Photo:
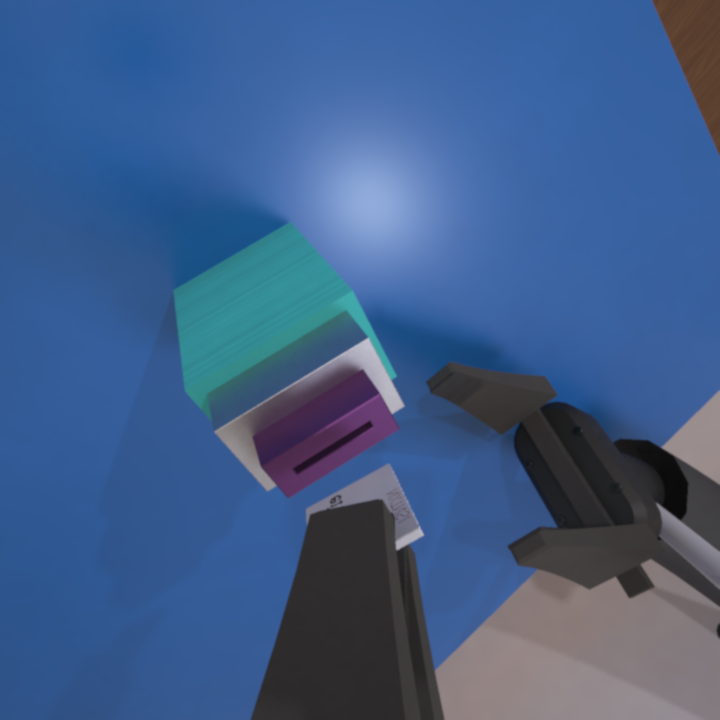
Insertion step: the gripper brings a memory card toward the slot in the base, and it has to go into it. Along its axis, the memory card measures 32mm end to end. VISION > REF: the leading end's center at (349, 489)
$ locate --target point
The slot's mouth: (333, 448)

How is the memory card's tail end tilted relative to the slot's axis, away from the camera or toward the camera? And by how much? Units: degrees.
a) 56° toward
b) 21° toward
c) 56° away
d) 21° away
b
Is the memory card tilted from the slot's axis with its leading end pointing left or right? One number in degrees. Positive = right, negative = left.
+5
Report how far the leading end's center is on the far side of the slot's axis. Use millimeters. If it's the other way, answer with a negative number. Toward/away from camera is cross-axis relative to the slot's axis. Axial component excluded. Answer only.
+3
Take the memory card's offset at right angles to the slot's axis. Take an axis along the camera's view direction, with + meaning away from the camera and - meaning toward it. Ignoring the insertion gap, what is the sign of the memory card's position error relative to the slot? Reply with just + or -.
+
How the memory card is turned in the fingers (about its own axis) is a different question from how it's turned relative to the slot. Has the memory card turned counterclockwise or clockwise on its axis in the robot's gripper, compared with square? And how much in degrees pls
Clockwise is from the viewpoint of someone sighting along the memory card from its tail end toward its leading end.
Counterclockwise, 1°
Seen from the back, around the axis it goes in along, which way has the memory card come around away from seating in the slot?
Clockwise
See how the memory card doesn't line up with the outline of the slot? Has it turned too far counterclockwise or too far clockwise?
clockwise
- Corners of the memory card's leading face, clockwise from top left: (305, 508), (388, 463), (392, 469), (309, 515)
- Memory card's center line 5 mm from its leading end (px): (351, 498)
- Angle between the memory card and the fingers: 29°
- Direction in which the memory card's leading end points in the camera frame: [-0.14, -0.19, 0.97]
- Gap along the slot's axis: 13 mm
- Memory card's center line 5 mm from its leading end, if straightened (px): (355, 502)
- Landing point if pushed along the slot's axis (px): (334, 457)
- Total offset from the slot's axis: 3 mm
